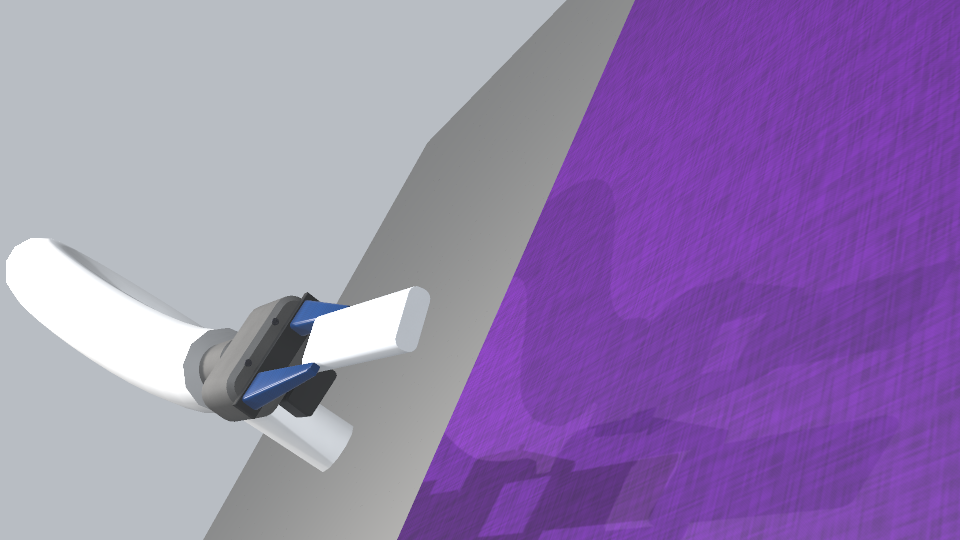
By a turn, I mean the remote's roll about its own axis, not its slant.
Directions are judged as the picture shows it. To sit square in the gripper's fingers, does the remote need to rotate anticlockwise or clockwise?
clockwise
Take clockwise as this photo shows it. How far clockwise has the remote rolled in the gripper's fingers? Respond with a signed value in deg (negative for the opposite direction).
-15
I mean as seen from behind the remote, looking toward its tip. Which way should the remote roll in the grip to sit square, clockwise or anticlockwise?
anticlockwise
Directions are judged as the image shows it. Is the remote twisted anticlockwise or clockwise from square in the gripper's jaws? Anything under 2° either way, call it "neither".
anticlockwise
